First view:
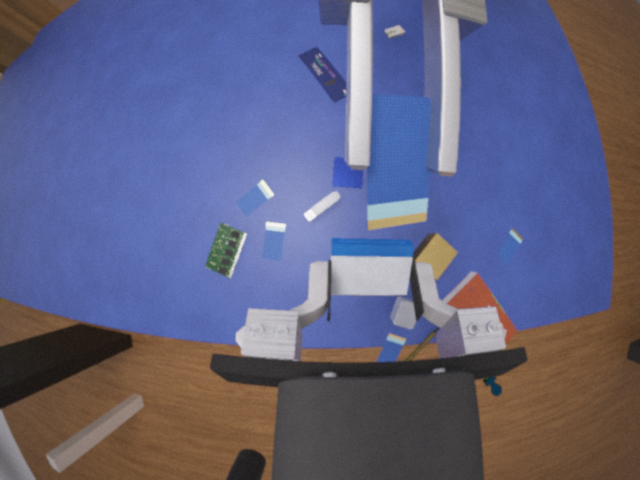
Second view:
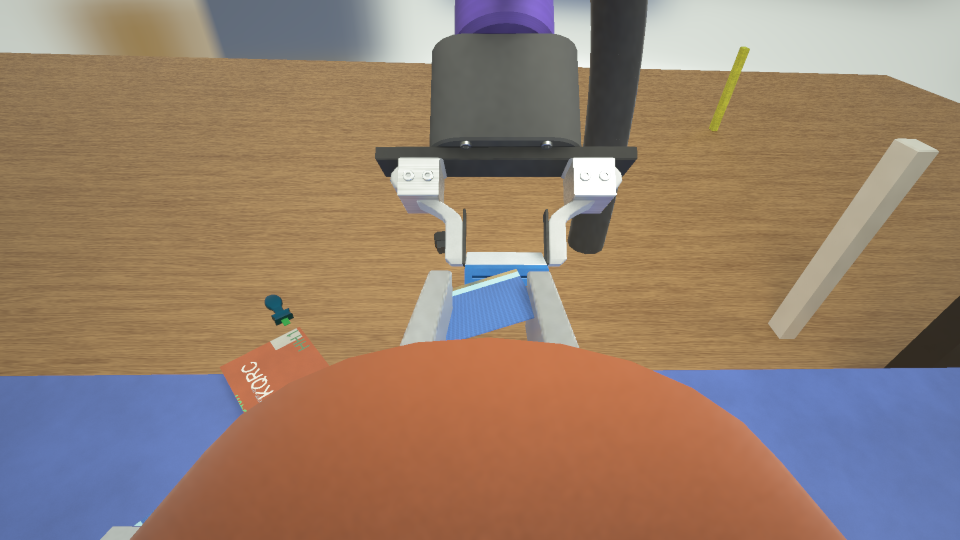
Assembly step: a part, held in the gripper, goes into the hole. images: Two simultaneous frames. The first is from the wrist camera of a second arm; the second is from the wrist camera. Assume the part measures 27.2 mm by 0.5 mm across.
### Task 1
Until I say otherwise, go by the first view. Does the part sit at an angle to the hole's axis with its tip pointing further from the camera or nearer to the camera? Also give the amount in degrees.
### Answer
5 degrees further
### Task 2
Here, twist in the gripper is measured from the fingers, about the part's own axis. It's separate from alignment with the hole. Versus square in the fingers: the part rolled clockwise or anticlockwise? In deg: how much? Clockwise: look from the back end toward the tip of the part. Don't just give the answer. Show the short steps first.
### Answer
Across its tip, its midline runs from (369, 229) to (424, 220)
Square in the fingers, that would run from (366, 226) to (428, 224)
So it's rolled about 17° anticlockwise
So: 17 degrees anticlockwise
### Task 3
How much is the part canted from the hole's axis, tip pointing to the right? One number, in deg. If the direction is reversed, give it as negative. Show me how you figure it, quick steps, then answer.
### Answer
Tip at (398, 225)
50 mm back along its center line: (399, 96)
If it were straight, that would be at (405, 98)
The difference has a component of 6.1 px to the left
At about 2.71 px/mm, that's 6.1 / 2.71 = 2.3 mm
Its back end leans asin(2.3 / 50) = 3° that way, so its tip points to the right
So: 3
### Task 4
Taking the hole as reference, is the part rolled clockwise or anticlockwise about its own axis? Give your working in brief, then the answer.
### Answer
Across its tip, its midline runs from (369, 229) to (424, 220)
Matched to the hole, that would run from (366, 226) to (428, 224)
So it's rolled about 17° anticlockwise
So: anticlockwise
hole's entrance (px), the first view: (372, 241)
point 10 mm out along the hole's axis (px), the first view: (374, 218)
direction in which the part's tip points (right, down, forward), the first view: [0.06, 0.90, 0.42]
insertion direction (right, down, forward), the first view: [-0.01, 0.94, 0.35]
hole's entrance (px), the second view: (506, 277)
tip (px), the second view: (482, 279)
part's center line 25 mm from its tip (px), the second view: (487, 300)
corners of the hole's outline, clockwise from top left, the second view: (473, 276), (540, 276), (539, 278), (473, 278)
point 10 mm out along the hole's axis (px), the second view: (507, 286)
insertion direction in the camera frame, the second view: [0.01, -0.32, 0.95]
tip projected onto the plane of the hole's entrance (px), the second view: (482, 272)
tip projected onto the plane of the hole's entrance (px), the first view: (396, 244)
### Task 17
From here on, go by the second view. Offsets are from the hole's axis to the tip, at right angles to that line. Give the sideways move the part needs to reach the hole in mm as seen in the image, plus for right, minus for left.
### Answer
+9.5 mm
